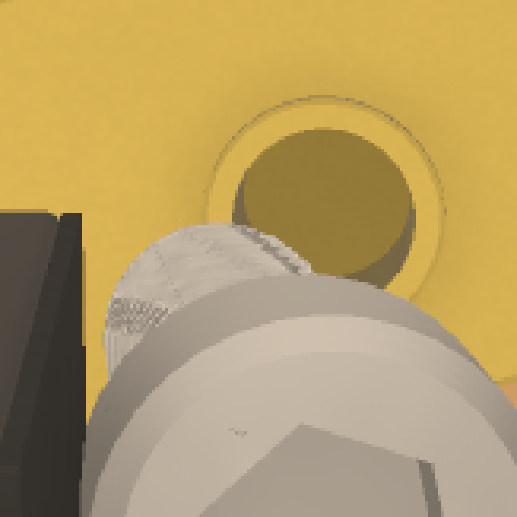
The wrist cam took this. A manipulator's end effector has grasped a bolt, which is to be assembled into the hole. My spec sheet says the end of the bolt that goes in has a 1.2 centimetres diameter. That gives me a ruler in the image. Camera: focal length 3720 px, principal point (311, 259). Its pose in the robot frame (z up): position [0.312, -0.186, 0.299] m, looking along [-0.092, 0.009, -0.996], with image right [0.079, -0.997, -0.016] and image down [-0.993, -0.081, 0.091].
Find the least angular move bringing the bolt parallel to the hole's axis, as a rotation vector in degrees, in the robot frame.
[-8, 3, 0]
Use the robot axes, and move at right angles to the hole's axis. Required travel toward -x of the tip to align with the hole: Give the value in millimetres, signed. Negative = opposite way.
0
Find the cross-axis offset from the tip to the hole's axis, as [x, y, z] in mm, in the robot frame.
[0.0, -4.6, 0.0]
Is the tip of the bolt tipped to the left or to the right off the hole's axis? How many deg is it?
Left, 8 degrees
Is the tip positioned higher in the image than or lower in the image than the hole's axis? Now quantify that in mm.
0 mm
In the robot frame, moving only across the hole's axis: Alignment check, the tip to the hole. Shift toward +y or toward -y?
-y
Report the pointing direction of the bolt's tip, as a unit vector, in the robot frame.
[0.06, 0.14, -0.99]
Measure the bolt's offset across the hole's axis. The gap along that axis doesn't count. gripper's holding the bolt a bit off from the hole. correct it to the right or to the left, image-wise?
to the right
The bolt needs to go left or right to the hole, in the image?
Right
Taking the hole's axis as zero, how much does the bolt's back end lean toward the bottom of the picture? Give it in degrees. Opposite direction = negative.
4
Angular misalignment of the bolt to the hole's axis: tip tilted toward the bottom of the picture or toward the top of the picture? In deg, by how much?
Up, 4 degrees
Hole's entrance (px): (323, 220)
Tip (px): (215, 332)
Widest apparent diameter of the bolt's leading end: 223 px
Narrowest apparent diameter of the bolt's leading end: 216 px
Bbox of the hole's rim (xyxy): [232, 129, 414, 311]
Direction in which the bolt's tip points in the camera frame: [-0.12, -0.16, 0.98]
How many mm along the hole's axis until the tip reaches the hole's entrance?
Hard to tell from nearly end-on: probably 57 to 85 mm. A side view would settle it.
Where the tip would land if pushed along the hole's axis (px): (259, 215)
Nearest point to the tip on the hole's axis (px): (304, 338)
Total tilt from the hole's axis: 9 degrees
